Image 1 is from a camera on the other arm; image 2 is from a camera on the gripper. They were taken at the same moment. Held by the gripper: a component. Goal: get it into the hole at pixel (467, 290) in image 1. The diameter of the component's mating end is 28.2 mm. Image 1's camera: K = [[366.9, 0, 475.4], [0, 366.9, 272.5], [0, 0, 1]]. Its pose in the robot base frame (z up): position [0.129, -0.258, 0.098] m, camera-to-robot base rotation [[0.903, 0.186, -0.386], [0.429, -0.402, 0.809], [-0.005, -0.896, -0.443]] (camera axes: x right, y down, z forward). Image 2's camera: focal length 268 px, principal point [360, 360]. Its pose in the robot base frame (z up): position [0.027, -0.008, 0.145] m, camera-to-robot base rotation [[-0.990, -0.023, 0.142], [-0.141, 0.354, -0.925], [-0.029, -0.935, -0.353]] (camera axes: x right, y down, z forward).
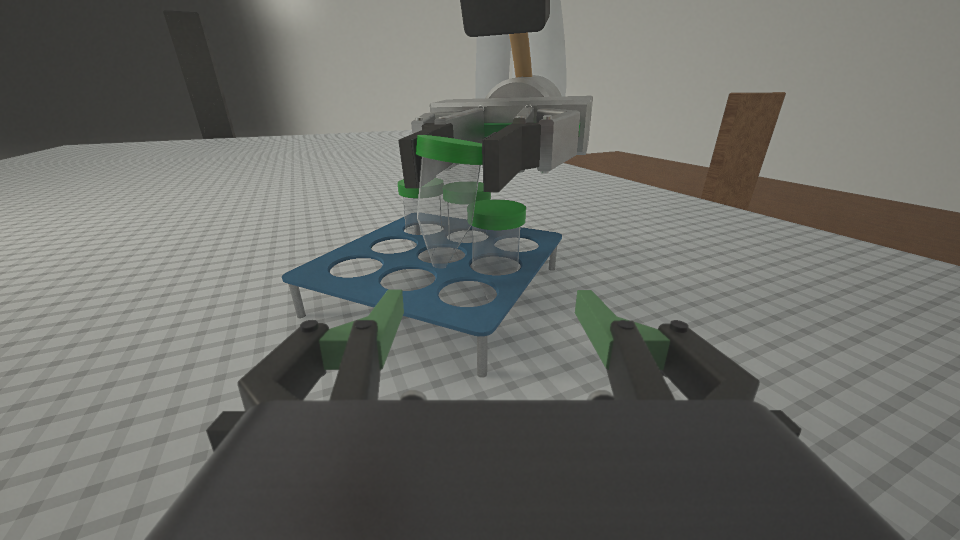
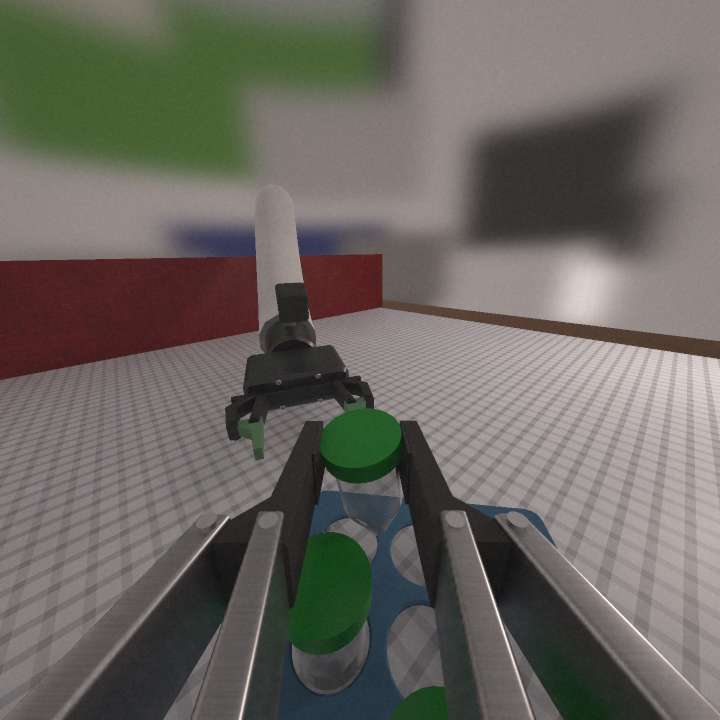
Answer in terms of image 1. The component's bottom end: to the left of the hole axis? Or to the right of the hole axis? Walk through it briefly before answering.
Tip at [439, 266], hole at [467, 290]
Gap along the axis ≈ 11.5 mm
Pushed straight in, it lands at [440, 285]
Its miss has a component of 27.1 px to the left
Scale that way ≈ 1.86 px/mm
Offset = 27.1 / 1.86 = 14.6 mm
Final answer: Left
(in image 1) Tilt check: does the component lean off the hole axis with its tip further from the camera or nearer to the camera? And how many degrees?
3 deg nearer
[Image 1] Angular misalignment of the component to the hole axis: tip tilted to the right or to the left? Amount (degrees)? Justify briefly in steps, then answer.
Tip at [439, 266]
50 mm back along its center line: [450, 170]
If it were straight, that would be at [434, 170]
The difference has a component of 16.2 px to the right
At about 2.1 px/mm, that's 16.2 / 2.1 = 7.7 mm
Its back end leans asin(7.7 / 50) = 9° that way, so its tip points to the left
Final answer: 9 deg left
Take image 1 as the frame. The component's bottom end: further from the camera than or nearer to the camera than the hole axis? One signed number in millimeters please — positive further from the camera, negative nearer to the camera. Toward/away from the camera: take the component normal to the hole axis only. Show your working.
Image 1: tip at [439, 266], hole at [467, 290]
Image 2: tip at [378, 528], hole at [348, 541]
Let g be the gap along the axis, d the offset away from image 1's camera, and s the offset to the right in image 1
s ≈ -14.6 mm
In image 1 it looks 13.5 mm out along the axis: 0.87 g + 0.49 d + 0.02 s = 13.5
In image 2 it looks 3.8 mm out along the axis: 0.58 g - 0.79 d - 0.22 s = 3.8
Solving: g = 11.5 mm, d = 7.7 mm
Final answer: 7.7
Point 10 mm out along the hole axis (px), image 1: [467, 273]
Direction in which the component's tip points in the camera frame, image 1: [-0.15, 0.91, 0.38]
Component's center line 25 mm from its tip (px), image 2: [372, 496]
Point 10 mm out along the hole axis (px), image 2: [347, 528]
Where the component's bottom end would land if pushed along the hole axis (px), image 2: [378, 544]
